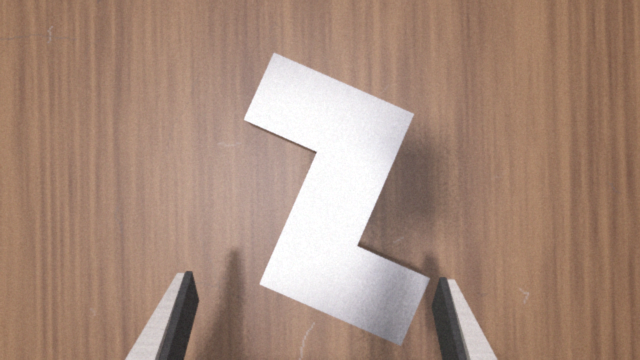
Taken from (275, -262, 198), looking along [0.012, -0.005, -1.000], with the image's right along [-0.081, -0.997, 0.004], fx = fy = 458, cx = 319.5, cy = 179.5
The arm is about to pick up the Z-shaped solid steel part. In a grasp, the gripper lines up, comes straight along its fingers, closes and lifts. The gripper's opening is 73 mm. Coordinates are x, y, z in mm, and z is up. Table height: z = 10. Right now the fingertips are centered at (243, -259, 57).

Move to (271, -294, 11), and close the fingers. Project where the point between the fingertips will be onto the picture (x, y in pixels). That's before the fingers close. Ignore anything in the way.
(396, 187)

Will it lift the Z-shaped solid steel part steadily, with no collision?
No.
